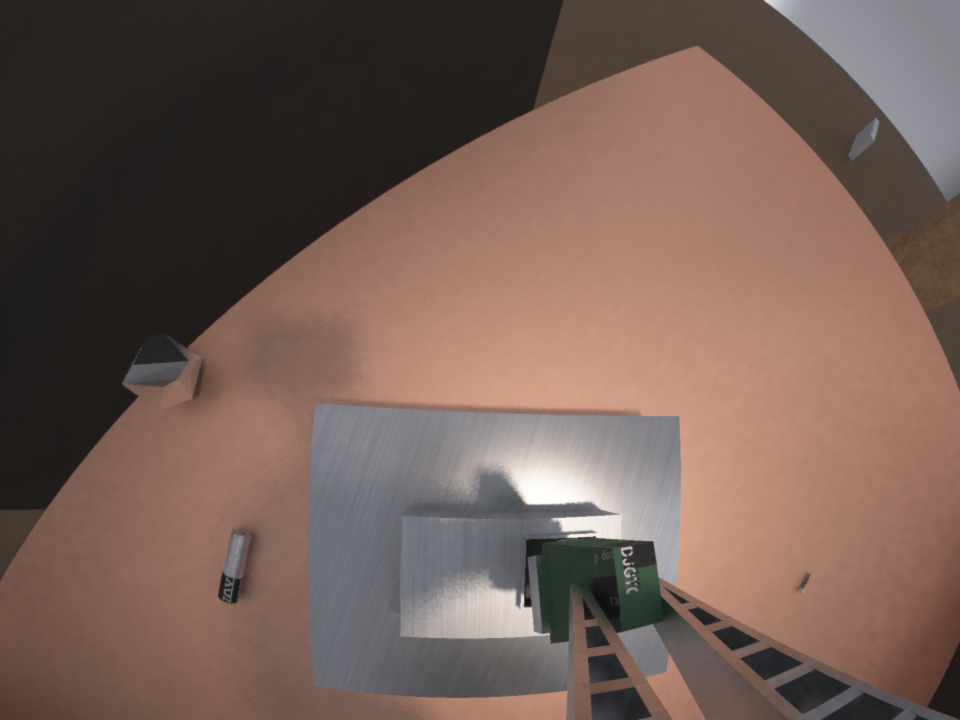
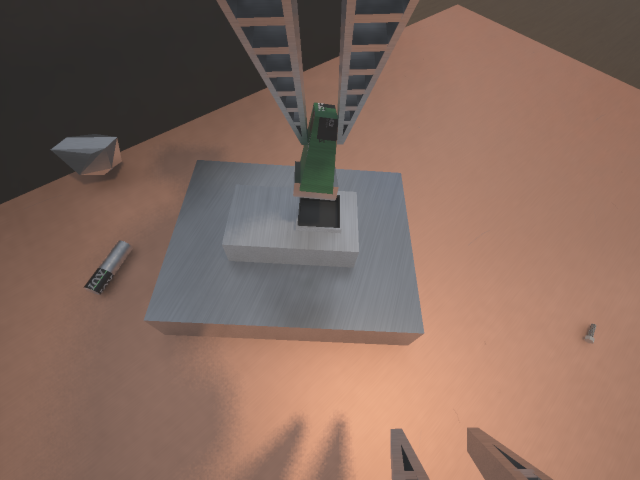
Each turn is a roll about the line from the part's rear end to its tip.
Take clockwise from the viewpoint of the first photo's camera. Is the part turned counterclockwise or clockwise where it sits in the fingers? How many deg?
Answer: 3 degrees counterclockwise
